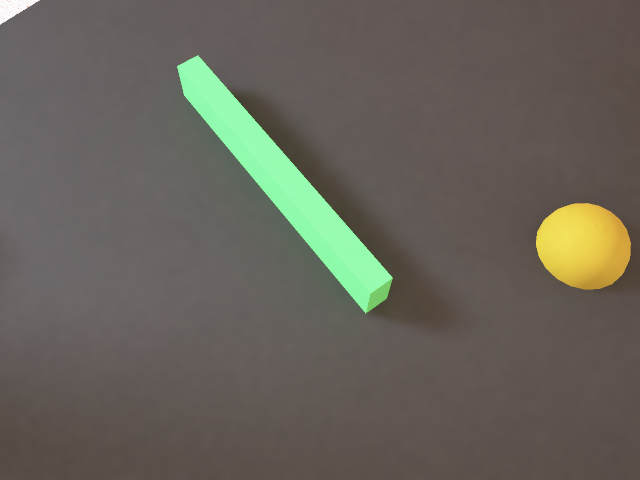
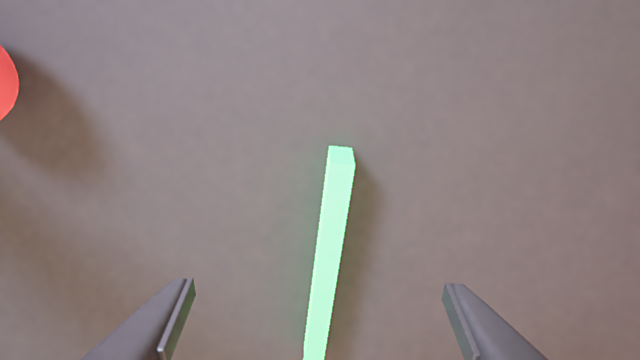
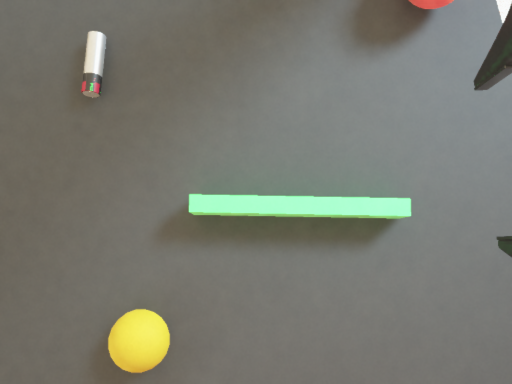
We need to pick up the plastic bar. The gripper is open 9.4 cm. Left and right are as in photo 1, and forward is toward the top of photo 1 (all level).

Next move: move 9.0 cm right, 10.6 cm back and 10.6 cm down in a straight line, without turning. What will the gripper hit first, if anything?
Nothing
